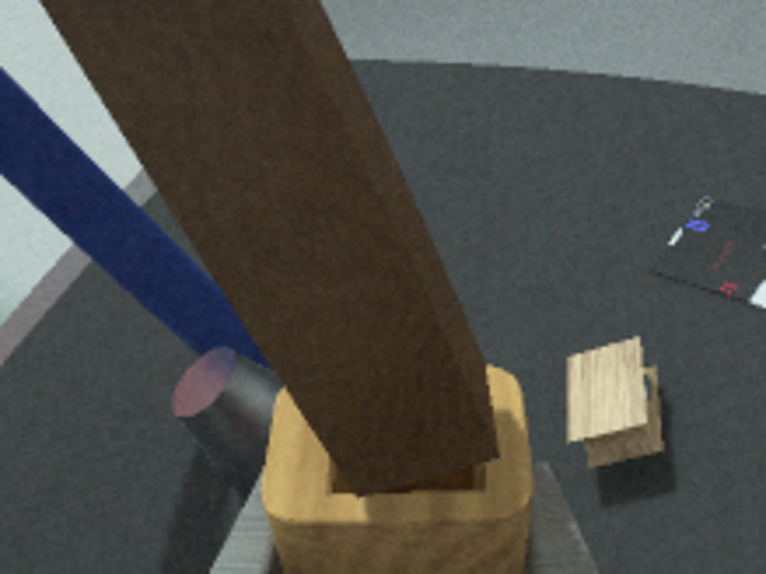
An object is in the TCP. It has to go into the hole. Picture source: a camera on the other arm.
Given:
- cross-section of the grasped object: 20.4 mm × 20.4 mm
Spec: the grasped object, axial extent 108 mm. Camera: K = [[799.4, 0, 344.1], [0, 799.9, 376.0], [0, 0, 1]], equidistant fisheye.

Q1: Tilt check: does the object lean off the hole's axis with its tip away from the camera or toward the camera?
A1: toward

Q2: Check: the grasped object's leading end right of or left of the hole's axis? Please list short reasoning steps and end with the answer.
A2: Tip at [424, 425], hole at [406, 433]
Gap along the axis ≈ 4.2 mm
Pushed straight in, it lands at [425, 445]
Its miss has a component of 17.5 px right
Scale that way ≈ 6.79 px/mm
Offset = 17.5 / 6.79 = 2.6 mm
Answer: right

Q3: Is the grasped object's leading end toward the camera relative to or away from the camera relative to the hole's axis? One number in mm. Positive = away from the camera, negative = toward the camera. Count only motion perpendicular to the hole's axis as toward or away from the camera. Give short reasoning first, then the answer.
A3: Tip at [424, 425], hole at [406, 433]
Gap along the axis ≈ 4.2 mm
Pushed straight in, it lands at [425, 445]
Its miss has a component of 13.0 px toward the camera
Scale that way ≈ 5.03 px/mm
Offset = 13.0 / 5.03 = 2.6 mm
Answer: -2.6

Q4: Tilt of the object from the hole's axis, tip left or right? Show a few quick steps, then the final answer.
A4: Tip at [424, 425]
50 mm back along its center line: [259, 119]
If it were straight, that would be at [401, 93]
The difference has a component of 145.8 px left
At about 9.39 px/mm, that's 145.8 / 9.39 = 15.5 mm
Its tail end leans asin(15.5 / 50) = 18° that way, so its tip points right
Answer: right

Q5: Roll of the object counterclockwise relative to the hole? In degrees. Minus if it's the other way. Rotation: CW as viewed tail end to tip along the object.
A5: 3

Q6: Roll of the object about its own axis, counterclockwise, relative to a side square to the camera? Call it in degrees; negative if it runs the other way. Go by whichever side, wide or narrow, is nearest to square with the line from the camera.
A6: -16

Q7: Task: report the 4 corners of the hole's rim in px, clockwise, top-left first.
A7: [341, 387], [473, 382], [481, 487], [331, 491]

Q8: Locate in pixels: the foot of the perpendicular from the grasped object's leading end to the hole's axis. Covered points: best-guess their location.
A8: [405, 414]

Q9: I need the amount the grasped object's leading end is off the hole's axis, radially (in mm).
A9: 3.6 mm
